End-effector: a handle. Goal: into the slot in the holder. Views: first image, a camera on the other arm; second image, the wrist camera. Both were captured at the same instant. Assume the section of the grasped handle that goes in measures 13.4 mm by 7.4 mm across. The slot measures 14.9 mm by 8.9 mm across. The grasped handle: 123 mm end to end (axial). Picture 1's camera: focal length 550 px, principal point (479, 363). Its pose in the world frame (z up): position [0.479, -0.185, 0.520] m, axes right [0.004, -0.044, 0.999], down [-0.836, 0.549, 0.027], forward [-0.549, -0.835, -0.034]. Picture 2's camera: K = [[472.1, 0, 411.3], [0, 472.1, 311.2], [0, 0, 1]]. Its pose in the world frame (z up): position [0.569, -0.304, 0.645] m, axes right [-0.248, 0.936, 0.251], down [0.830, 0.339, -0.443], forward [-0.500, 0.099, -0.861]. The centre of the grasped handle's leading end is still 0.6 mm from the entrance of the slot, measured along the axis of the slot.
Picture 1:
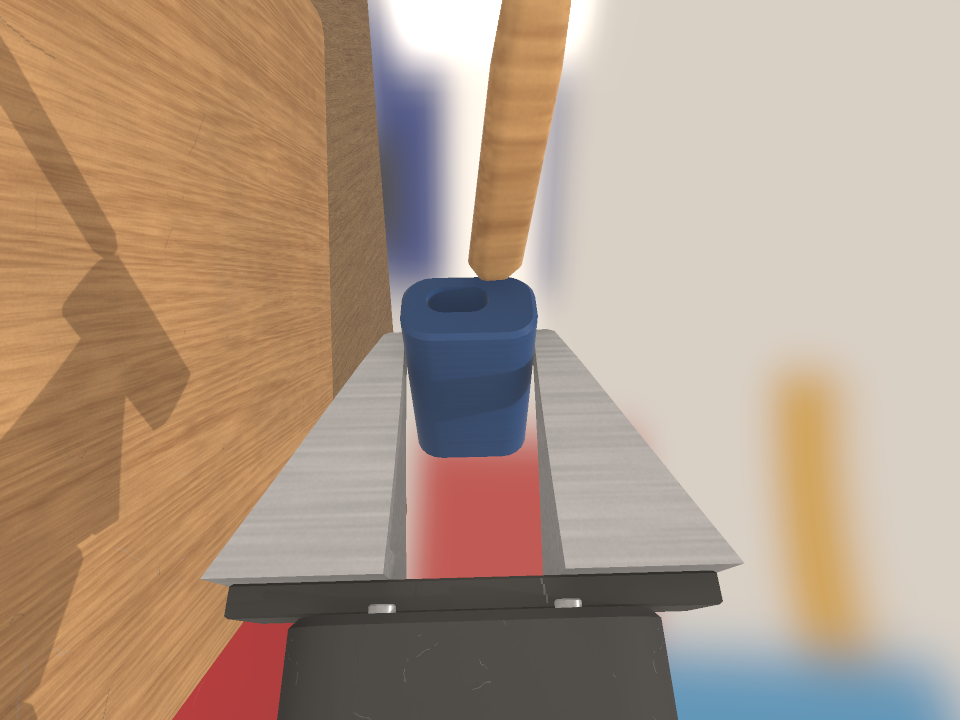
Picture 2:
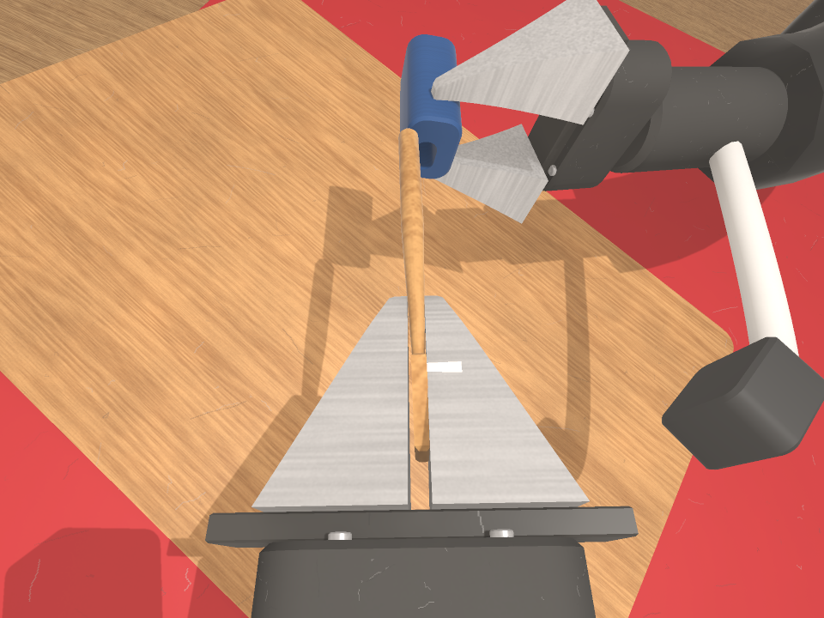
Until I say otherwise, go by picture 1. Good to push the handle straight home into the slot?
Not yet. Swing the handle's rear end 6 degrees to the left, pivoting on its leading end. Twist it 12 degrees clockwise, as seen from its rear end. Move the handle 8.7 mm to the left and 8.4 mm nearer to the camera. Then slide it straight in.
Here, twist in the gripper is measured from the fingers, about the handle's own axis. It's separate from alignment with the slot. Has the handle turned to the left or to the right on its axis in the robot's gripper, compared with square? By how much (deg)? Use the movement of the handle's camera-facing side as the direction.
0 degrees
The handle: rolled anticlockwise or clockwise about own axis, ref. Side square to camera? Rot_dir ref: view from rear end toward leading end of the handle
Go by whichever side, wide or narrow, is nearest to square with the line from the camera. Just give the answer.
Anticlockwise
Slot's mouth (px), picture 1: (457, 299)
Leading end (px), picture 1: (493, 274)
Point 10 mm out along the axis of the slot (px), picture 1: (456, 265)
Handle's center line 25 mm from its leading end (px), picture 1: (507, 183)
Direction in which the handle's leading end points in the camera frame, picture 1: [-0.11, 0.66, 0.75]
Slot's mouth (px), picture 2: (424, 156)
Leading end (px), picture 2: (408, 137)
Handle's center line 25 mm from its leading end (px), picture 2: (410, 181)
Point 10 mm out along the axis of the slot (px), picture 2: (424, 174)
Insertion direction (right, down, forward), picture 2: [-0.01, -0.89, 0.46]
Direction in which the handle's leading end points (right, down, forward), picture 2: [-0.03, -0.83, 0.55]
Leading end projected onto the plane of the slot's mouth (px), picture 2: (408, 136)
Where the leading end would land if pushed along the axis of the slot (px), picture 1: (493, 276)
